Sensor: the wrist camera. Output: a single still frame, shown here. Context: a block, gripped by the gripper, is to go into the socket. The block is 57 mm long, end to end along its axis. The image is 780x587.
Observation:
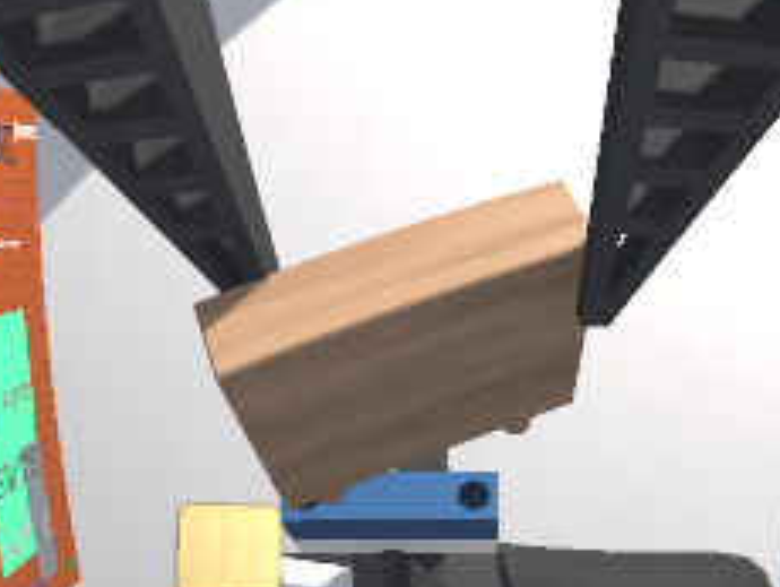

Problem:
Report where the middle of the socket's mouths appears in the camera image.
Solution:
[388, 495]
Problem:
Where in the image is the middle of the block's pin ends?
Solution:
[423, 455]
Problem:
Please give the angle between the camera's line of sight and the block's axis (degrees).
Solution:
25°
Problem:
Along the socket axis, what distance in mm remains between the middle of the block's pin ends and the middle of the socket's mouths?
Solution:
27.8 mm
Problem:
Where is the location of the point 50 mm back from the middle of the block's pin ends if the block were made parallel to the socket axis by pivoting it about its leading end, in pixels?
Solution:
[399, 304]
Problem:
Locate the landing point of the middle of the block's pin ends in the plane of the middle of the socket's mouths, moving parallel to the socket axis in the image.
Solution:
[432, 508]
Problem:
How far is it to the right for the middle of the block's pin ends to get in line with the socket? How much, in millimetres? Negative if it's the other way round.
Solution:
-8.6
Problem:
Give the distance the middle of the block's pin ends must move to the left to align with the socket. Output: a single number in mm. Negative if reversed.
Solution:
+8.6
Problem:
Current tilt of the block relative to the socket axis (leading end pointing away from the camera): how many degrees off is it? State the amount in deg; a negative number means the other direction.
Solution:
-1
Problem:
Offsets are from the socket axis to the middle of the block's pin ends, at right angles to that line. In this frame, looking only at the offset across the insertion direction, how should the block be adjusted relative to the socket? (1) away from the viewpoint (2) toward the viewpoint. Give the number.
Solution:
1
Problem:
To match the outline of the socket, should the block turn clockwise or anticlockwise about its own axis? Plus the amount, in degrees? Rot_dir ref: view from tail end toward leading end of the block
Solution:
clockwise, 23°
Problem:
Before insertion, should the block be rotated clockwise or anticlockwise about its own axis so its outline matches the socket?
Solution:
clockwise
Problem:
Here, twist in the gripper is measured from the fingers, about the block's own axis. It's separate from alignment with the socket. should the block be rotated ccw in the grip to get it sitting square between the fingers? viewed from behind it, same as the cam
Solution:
no
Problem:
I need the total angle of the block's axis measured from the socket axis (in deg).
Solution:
1°
